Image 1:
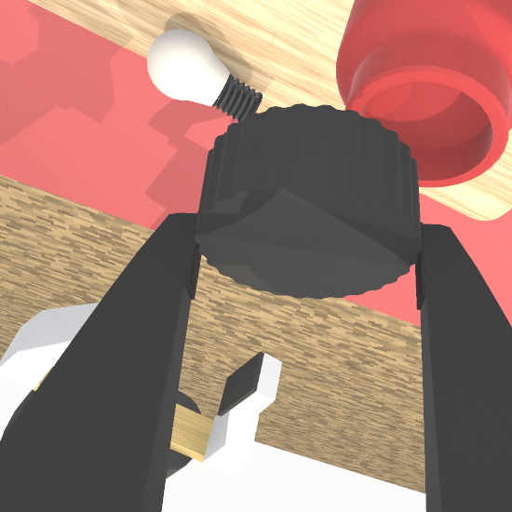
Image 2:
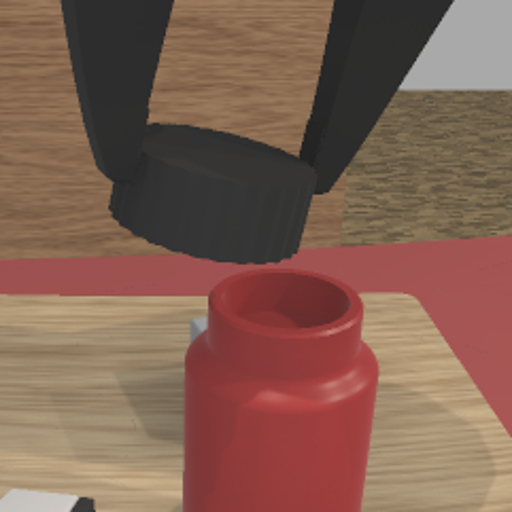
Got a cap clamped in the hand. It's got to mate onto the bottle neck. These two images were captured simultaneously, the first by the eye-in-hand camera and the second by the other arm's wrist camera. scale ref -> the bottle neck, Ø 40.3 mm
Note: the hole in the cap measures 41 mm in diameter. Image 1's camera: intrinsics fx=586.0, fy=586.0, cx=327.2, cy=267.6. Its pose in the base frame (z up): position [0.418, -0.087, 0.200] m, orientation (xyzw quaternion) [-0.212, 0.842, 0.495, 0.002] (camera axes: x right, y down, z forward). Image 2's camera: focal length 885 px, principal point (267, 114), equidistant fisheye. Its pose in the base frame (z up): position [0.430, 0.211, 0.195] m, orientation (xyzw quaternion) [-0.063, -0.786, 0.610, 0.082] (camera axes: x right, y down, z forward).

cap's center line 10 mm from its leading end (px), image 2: (213, 186)
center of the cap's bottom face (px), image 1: (312, 179)
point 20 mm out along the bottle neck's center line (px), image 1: (411, 198)
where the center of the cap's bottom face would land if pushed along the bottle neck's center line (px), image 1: (333, 108)
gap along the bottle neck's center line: 22.8 mm

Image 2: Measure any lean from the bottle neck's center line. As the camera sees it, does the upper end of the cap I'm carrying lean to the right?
Yes

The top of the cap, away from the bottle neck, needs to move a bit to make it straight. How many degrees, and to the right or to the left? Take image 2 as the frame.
10° to the left

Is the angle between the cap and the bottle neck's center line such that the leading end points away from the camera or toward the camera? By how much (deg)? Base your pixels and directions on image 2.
3° toward
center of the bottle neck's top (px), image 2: (286, 298)
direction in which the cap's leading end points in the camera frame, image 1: [0.03, -0.88, 0.48]
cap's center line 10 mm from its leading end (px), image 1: (310, 216)

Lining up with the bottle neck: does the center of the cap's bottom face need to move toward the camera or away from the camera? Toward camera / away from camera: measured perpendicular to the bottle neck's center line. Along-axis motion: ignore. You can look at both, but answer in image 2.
away

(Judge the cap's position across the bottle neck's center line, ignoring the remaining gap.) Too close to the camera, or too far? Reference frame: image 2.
Too close.
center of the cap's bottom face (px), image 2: (204, 224)
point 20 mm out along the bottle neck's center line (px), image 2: (291, 227)
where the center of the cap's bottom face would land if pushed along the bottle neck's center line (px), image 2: (201, 309)

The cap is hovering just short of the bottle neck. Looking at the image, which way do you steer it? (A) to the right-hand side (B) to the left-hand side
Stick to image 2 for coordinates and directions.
A

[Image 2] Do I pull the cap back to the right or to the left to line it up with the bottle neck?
right
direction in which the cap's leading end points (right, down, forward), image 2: [-0.23, 0.96, 0.18]
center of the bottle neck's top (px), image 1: (422, 135)

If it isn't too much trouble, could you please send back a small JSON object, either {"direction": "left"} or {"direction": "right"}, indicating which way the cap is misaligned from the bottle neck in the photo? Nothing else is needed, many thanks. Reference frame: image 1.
{"direction": "left"}

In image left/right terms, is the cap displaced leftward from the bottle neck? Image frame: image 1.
Yes

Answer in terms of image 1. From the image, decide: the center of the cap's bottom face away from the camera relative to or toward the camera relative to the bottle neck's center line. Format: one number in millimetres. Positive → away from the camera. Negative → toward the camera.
-2.1

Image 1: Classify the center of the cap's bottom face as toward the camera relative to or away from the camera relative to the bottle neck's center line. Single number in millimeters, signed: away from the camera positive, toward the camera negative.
-2.1
